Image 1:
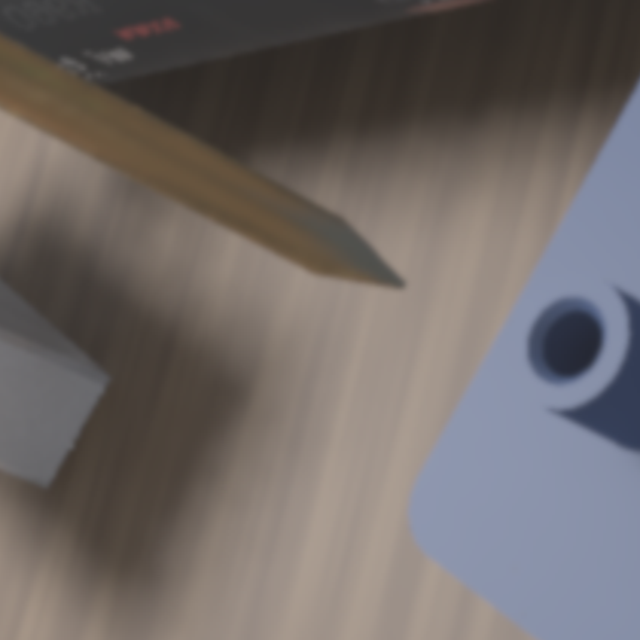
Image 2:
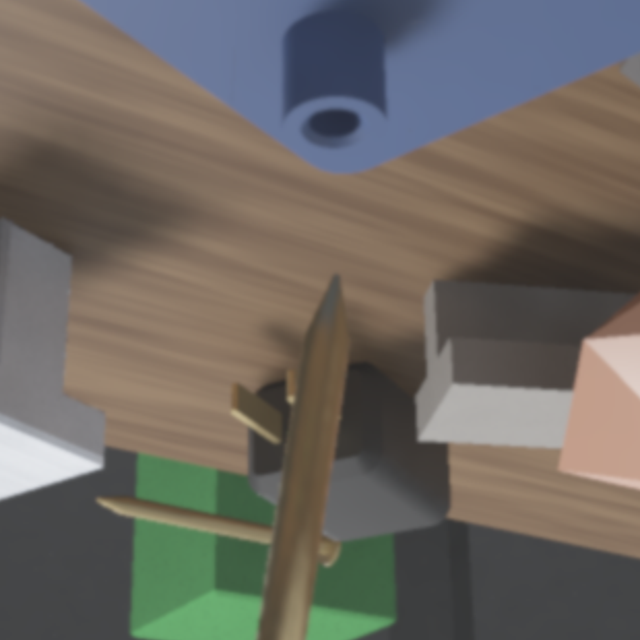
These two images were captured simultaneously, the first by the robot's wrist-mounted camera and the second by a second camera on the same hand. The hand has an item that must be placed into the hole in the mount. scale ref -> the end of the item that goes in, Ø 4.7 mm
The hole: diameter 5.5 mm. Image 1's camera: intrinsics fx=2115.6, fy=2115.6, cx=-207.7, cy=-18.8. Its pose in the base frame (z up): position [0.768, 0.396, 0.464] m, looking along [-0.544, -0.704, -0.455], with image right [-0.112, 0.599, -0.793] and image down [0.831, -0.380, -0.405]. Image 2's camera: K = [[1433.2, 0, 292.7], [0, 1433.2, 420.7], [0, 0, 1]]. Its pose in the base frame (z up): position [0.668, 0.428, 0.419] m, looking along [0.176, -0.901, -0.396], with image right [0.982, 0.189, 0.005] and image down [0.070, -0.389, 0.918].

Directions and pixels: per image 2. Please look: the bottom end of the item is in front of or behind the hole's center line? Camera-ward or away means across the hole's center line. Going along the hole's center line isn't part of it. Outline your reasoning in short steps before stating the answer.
Image 2: tip at [336, 275], hole at [334, 128]
Image 1: tip at [403, 285], hole at [565, 340]
Let g be the gap along the axis, d the offset away from image 2's camera, and s the offset to the right in image 2
s ≈ -0.1 mm
In image 2 it looks 14.4 mm out along the axis: 0.82 g + 0.57 d = 14.4
In image 1 it looks 2.0 mm across the axis (down is positive): 0.79 d + 0.62 s = 2.0
Solving: g = 15.7 mm, d = 2.6 mm
So: Behind

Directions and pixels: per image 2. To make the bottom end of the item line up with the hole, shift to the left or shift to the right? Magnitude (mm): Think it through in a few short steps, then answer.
Tip at [336, 275], hole at [334, 128]
Gap along the axis ≈ 15.7 mm
Pushed straight in, it lands at [334, 143]
Its miss has a component of 1.0 px to the left
Scale that way ≈ 9.62 px/mm
Offset = 1.0 / 9.62 = 0.1 mm
So: 0.1 mm right

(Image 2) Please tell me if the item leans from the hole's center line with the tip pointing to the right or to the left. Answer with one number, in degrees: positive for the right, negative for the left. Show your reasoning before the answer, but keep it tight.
Tip at [336, 275]
30 mm back along its center line: [292, 566]
If it were straight, that would be at [342, 560]
The difference has a component of 51.1 px to the left
At about 10.7 px/mm, that's 51.1 / 10.7 = 4.8 mm
Its rear end leans asin(4.8 / 30) = 9° that way, so its tip points to the right
So: 9

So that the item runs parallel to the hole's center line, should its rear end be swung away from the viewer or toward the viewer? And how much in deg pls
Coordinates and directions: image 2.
7° toward
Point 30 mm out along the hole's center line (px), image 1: [297, 199]
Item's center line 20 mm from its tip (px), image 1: [186, 170]
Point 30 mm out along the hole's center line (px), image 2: [340, 393]
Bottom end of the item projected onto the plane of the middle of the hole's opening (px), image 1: [537, 355]

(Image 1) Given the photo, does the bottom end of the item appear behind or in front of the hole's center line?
Behind

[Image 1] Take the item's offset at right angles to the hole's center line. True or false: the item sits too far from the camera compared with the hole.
True

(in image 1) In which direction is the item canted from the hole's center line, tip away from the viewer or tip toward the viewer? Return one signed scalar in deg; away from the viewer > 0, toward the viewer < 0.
-11

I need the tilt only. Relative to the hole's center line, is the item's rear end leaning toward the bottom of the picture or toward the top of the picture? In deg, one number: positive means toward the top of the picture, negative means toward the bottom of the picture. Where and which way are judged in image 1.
1

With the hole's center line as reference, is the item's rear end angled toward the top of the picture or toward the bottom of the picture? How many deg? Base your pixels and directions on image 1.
1° up
